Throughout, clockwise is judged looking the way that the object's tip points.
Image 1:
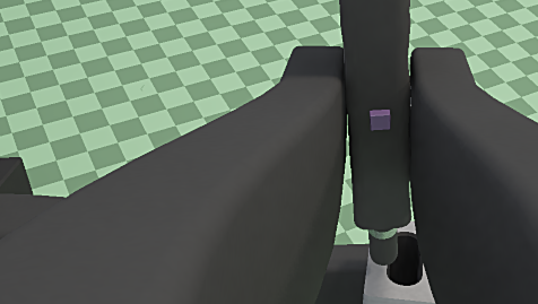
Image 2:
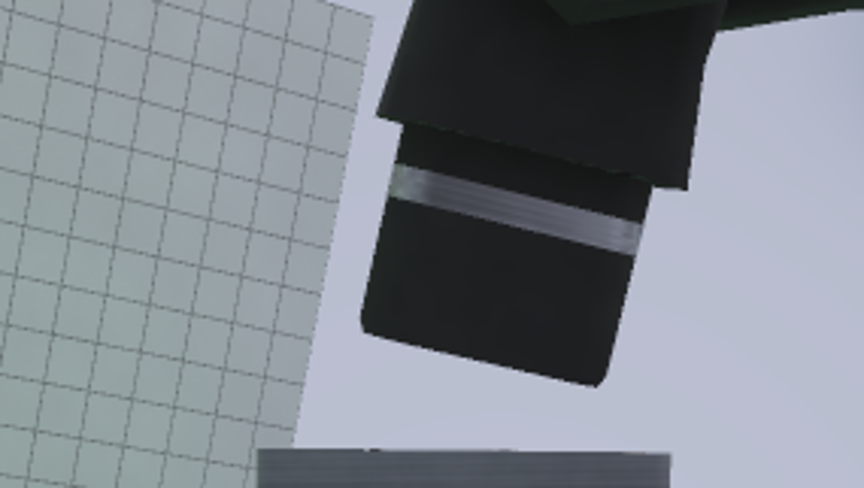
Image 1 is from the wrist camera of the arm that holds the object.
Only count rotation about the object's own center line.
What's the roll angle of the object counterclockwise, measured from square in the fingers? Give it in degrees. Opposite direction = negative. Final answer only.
4
